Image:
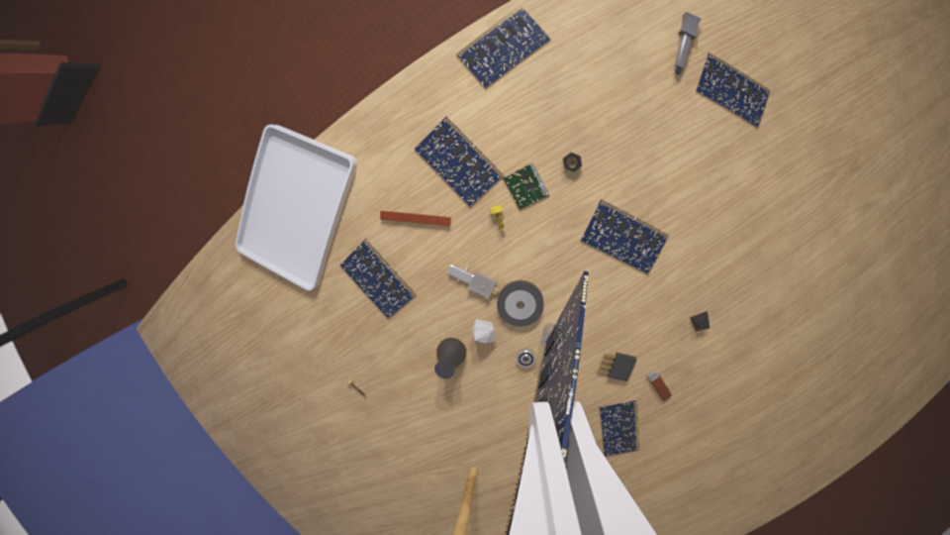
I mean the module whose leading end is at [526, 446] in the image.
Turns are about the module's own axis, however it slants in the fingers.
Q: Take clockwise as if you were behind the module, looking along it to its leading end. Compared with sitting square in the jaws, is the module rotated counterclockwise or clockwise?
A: Clockwise
